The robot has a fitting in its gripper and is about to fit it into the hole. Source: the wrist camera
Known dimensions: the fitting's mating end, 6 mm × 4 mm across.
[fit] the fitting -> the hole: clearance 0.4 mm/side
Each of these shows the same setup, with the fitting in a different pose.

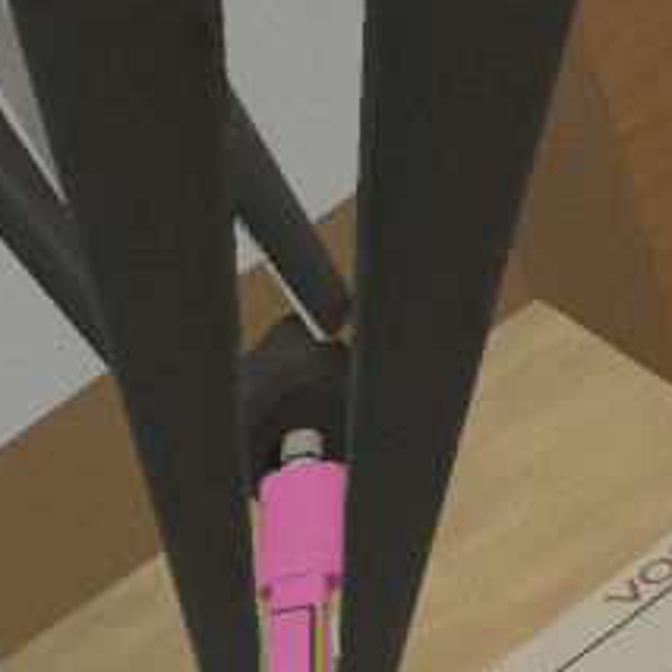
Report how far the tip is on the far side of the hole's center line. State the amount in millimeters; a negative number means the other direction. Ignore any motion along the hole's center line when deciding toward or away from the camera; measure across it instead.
-4.1

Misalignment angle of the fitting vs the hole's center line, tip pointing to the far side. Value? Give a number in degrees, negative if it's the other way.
-2

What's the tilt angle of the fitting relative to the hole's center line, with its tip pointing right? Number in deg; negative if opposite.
1

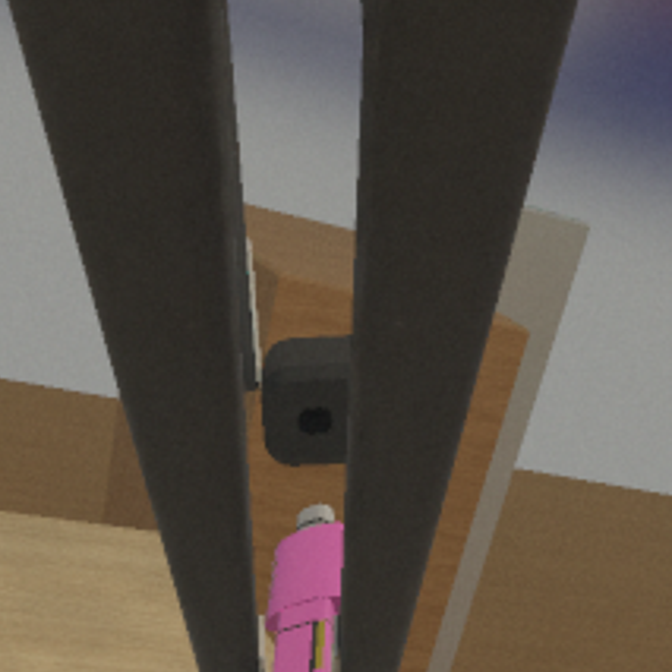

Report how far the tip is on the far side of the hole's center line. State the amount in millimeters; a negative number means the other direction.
-3.7

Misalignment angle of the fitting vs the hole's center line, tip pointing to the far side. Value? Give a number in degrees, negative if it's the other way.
1

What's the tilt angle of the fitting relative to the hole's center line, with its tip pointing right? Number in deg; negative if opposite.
2

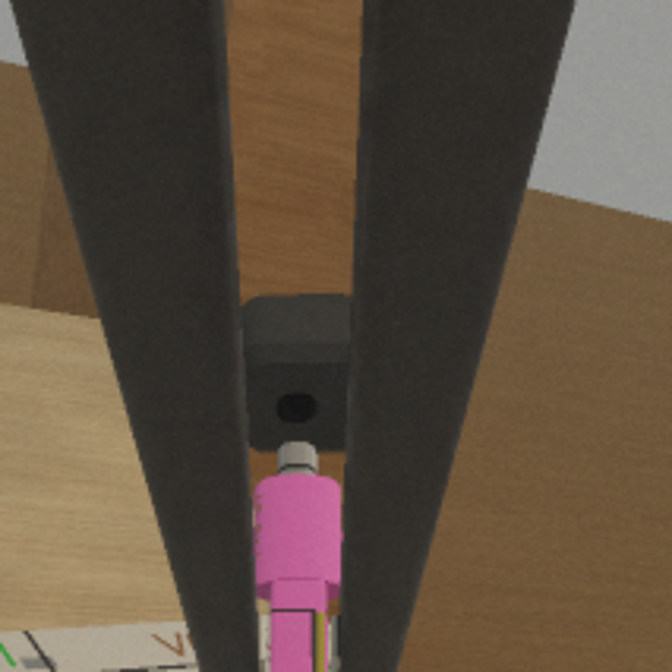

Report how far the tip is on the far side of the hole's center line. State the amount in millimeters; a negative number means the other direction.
0.0

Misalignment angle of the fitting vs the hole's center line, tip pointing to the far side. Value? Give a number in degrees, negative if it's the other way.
0

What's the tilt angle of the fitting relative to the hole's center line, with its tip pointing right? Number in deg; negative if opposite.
0

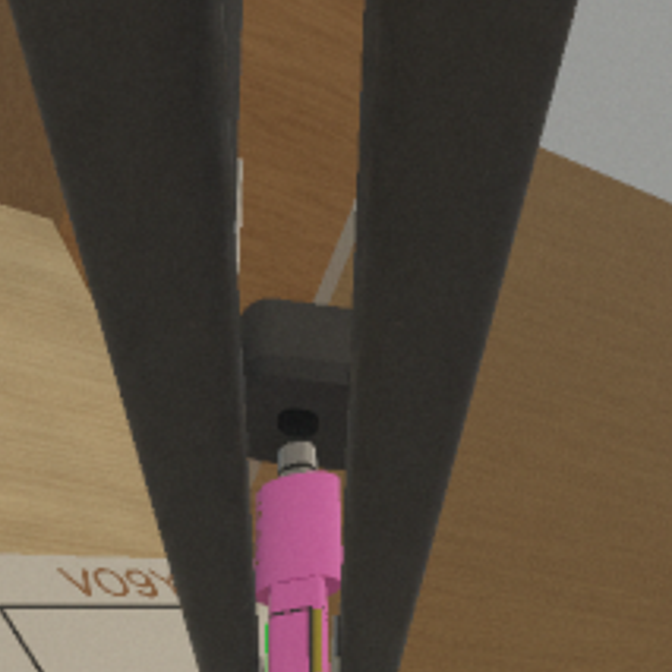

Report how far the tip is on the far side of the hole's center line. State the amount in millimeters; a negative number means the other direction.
1.6

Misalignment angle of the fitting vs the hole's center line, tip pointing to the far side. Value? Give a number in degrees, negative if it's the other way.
4

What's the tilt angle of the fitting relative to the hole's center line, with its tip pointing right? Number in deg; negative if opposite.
0

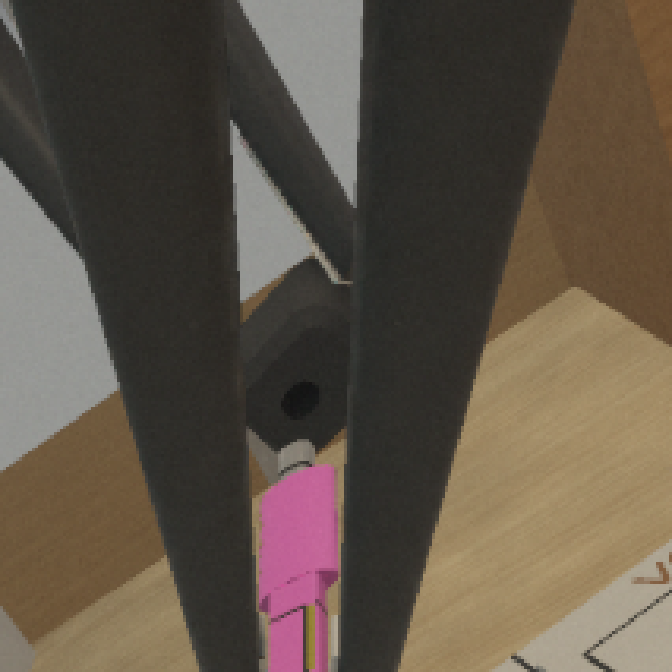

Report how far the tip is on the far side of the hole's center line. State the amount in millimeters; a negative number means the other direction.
3.0

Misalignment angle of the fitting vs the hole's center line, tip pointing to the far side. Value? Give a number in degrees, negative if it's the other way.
0

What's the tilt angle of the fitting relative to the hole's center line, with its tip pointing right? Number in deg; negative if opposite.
-2

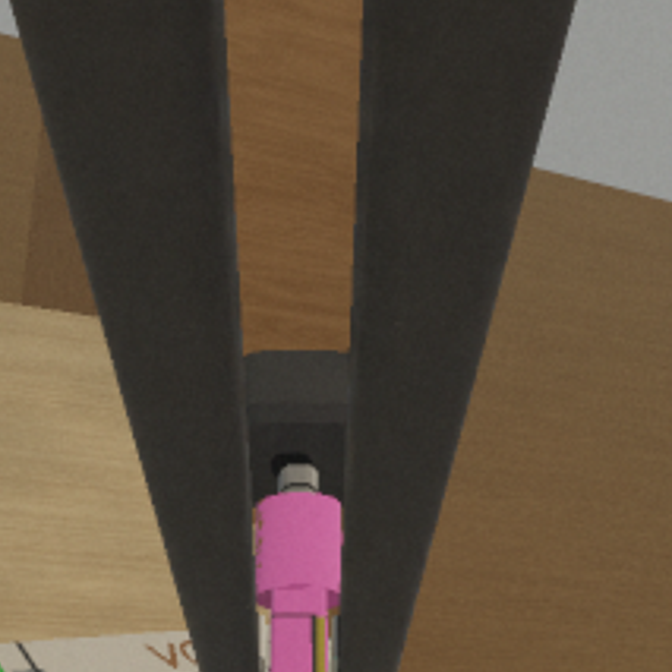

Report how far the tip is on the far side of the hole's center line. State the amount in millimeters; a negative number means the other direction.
-0.3

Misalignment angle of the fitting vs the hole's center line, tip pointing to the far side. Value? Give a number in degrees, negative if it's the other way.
5

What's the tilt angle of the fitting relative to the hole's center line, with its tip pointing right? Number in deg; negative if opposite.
0

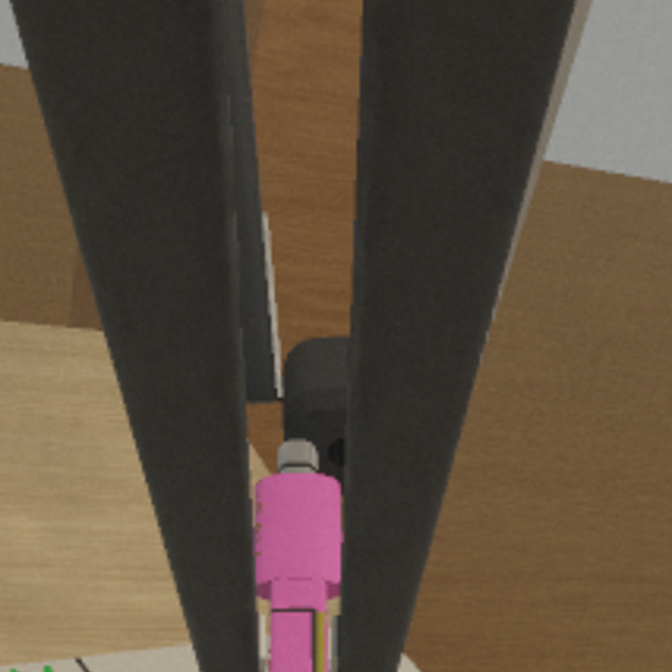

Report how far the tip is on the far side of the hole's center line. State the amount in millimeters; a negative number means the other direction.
-1.9

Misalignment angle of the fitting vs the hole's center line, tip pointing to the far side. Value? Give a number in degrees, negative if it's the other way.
0

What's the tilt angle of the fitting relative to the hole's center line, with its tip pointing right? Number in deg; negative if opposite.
0

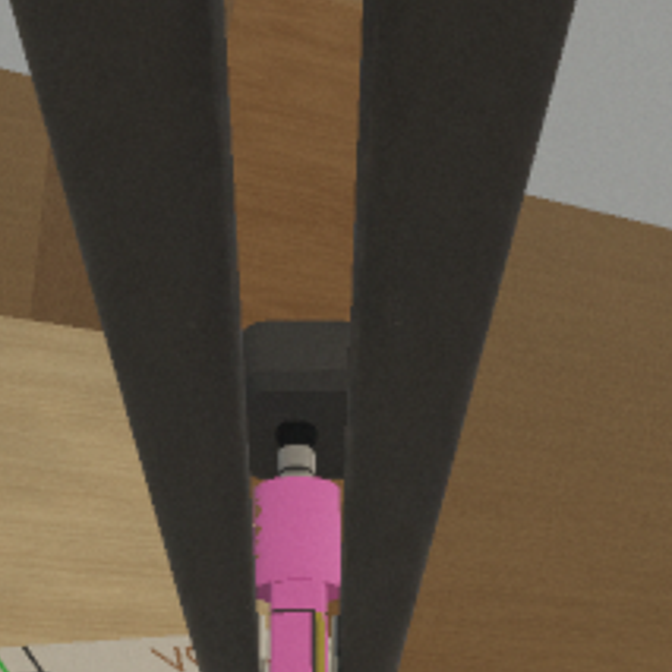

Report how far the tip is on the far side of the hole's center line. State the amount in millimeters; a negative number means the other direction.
-0.4

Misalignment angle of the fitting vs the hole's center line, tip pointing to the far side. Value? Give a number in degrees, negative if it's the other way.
0

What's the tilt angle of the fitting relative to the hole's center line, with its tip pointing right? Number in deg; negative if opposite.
0
